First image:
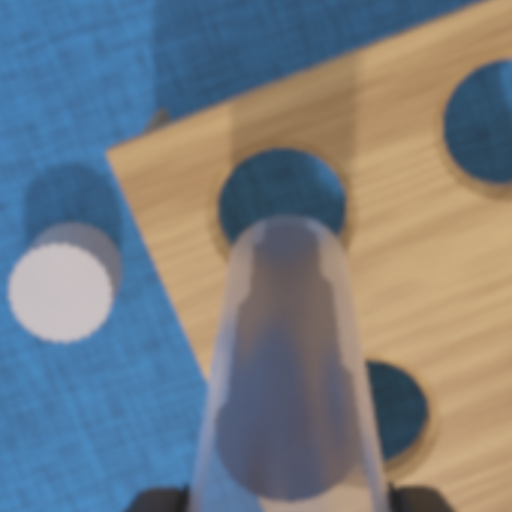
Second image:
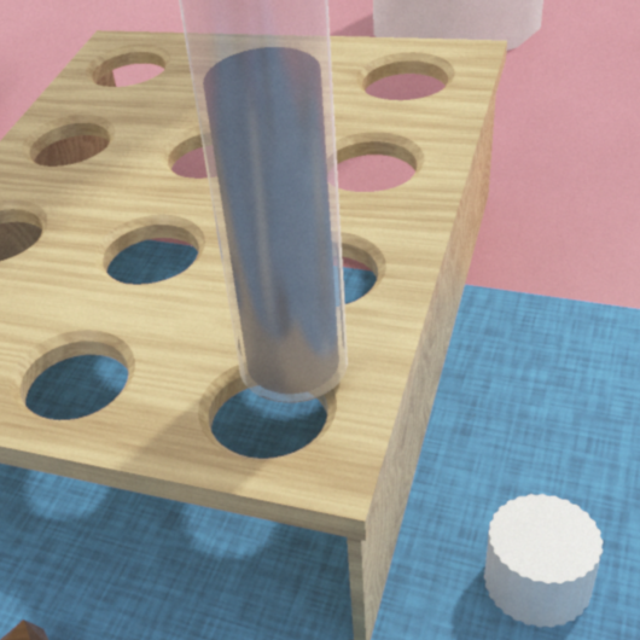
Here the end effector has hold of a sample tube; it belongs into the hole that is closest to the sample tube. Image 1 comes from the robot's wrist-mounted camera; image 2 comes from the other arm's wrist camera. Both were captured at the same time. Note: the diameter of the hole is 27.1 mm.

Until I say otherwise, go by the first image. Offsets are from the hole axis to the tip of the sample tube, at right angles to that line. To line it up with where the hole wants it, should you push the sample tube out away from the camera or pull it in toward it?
Pull in
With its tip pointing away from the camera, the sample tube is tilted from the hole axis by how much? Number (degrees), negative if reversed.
0
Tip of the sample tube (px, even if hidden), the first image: (287, 271)
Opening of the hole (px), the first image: (282, 214)
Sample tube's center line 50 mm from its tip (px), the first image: (288, 370)
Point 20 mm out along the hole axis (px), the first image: (281, 242)
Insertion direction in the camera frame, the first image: [-0.01, -0.21, 0.98]
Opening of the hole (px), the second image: (266, 406)
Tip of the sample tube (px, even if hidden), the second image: (293, 366)
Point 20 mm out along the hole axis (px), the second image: (257, 341)
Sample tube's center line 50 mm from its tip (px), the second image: (273, 182)
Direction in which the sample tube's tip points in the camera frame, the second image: [0.15, 0.71, 0.68]
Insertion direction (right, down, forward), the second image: [0.15, 0.71, 0.68]
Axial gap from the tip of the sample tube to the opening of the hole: 0.003 m
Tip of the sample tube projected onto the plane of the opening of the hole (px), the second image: (294, 374)
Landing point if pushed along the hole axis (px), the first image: (287, 267)
